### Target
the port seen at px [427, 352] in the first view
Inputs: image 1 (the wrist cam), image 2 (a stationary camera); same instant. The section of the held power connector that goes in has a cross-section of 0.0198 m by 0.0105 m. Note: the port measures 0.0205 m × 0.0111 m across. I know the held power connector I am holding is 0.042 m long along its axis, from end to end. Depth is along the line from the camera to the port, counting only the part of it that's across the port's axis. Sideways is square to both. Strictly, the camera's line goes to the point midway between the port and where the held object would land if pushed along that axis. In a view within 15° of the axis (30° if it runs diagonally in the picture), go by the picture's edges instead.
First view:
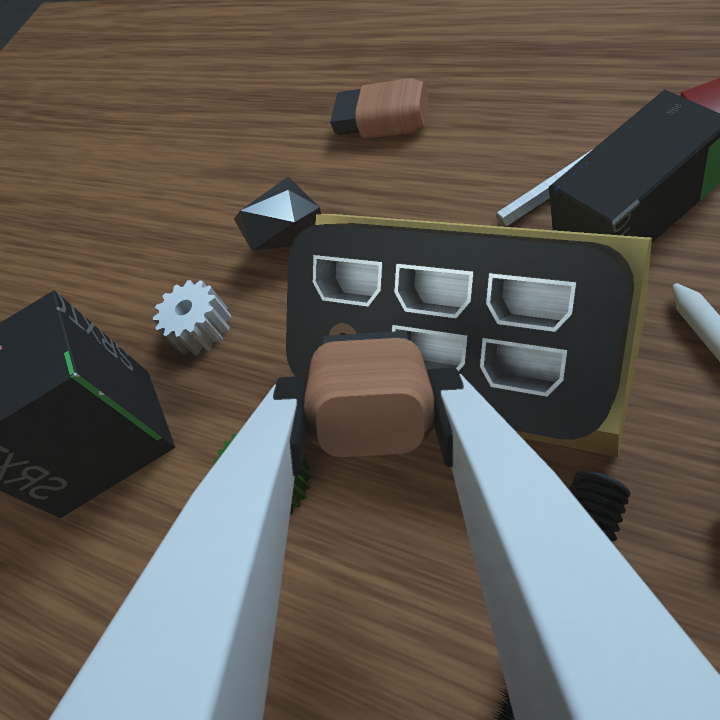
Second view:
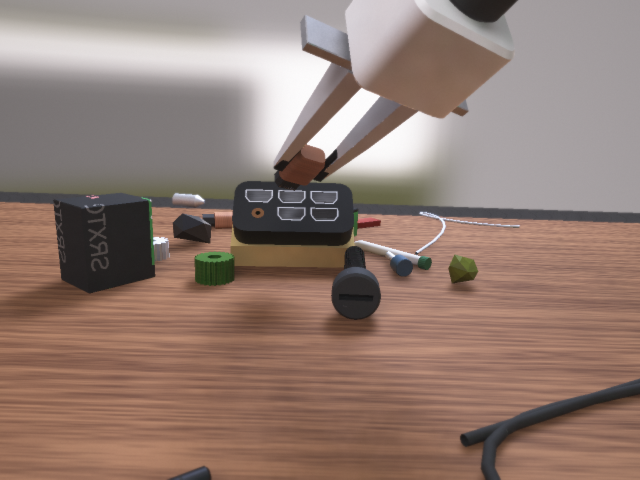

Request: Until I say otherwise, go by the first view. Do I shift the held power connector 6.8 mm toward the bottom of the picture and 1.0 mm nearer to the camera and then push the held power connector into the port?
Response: No. Tilt the held power connector's rear end 18° toward the top of the picture and 21° further from the camera, pivoting on its tip. Twist it 5° clockwise, as seen from its rear end. Then make that move, and guide it straight in.
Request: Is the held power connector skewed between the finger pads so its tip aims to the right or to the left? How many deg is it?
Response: 0°
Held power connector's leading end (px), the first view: (366, 353)
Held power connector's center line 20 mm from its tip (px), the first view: (367, 383)
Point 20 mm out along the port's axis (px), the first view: (399, 367)
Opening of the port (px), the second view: (291, 213)
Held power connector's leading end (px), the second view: (286, 183)
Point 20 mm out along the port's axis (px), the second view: (291, 198)
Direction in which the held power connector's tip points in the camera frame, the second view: [-0.51, 0.41, 0.76]
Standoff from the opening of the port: 31.3 mm
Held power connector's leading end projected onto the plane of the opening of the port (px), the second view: (286, 208)
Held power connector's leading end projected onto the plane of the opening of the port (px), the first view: (414, 332)
